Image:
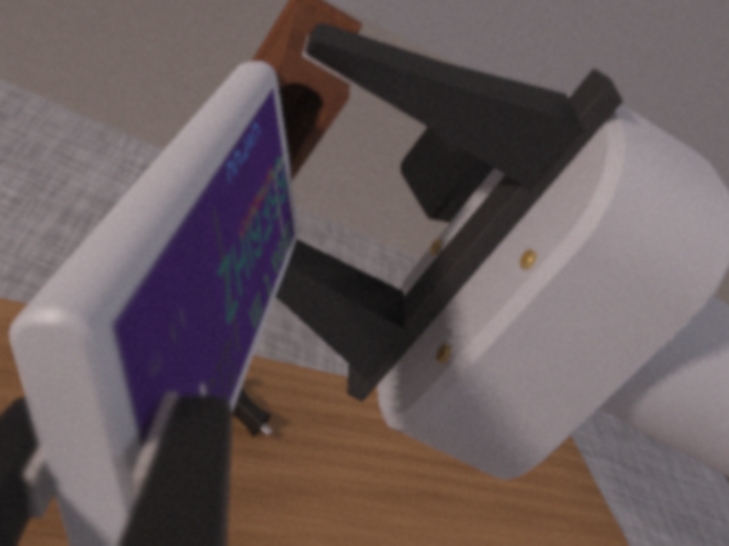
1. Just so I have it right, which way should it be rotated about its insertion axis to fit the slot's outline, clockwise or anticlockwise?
Clockwise

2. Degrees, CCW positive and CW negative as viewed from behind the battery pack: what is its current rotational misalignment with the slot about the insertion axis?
39°

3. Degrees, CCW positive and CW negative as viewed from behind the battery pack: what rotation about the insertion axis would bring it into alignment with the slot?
-39°

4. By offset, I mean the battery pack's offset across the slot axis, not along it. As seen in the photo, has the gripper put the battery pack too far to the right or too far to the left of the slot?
It has put it too far to the right.

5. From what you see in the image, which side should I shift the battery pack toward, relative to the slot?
The left

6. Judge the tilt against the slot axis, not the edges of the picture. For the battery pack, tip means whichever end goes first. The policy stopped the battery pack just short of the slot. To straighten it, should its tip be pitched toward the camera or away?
Its tip should be pitched toward the camera.

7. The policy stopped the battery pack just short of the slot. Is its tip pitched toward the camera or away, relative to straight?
Its tip is pitched away from the camera.

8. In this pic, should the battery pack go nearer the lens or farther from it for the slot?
Farther

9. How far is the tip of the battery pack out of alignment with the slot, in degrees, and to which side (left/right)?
7 degrees, right

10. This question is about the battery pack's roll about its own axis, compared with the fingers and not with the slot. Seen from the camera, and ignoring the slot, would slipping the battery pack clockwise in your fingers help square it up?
Yes

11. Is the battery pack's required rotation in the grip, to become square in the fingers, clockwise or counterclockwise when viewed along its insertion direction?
Clockwise

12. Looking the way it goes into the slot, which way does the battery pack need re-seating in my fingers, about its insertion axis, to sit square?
Clockwise
